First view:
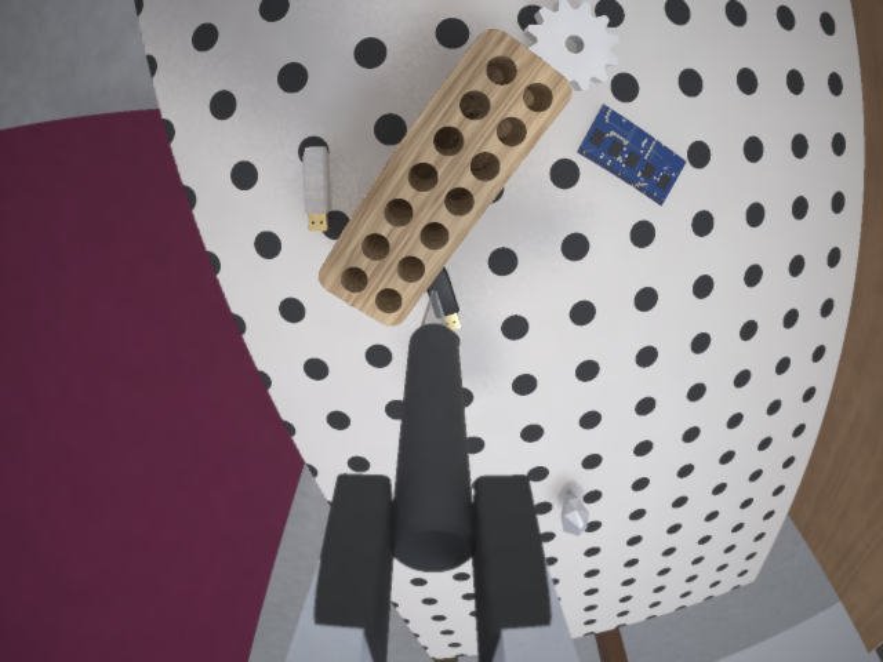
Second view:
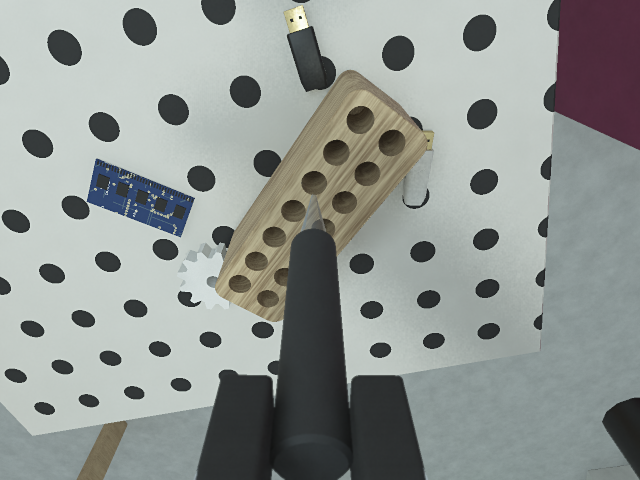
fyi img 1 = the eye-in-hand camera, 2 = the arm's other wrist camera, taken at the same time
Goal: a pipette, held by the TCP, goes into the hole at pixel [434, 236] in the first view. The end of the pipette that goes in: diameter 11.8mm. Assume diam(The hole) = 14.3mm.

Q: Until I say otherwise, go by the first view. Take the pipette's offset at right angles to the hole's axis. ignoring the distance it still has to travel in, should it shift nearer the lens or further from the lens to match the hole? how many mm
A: nearer the lens, 11.8 mm
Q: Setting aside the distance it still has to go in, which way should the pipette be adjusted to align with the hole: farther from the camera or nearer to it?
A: Nearer
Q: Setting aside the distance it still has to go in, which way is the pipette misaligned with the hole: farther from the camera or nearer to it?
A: Farther
